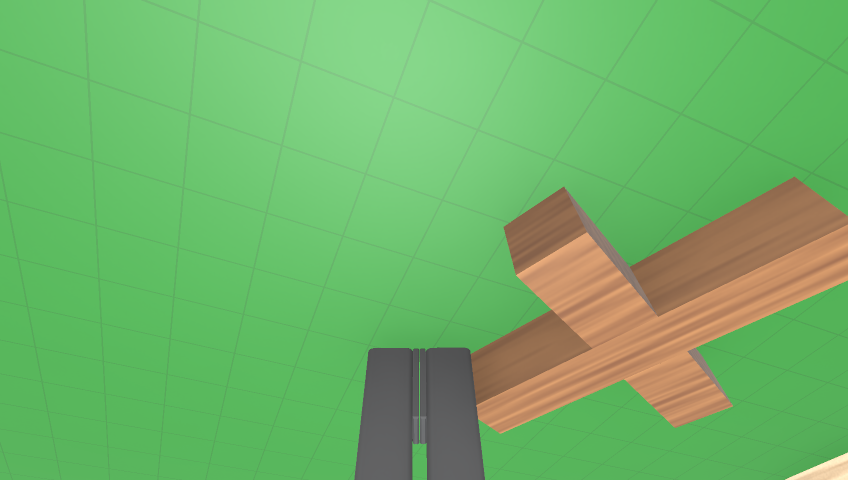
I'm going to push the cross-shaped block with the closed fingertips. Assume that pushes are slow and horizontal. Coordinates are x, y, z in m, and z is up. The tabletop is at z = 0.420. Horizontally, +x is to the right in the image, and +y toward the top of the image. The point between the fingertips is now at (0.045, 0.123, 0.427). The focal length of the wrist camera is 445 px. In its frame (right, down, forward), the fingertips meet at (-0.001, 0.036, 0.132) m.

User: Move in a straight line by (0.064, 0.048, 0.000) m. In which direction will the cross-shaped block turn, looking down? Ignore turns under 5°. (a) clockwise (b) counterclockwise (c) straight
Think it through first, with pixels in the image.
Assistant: The push goes from (419, 362) to (695, 229).
In the image, it goes mostly right.
The center of mass is at (626, 323). Projected to the push's height, it's at (623, 316).
The push's line passes above the center of mass.
Pushing right, above the center of mass, turns it clockwise.
Answer: a

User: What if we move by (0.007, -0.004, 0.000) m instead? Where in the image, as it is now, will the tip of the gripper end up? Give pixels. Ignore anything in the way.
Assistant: (441, 370)

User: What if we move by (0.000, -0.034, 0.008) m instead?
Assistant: (420, 445)

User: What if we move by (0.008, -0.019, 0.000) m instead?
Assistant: (443, 399)
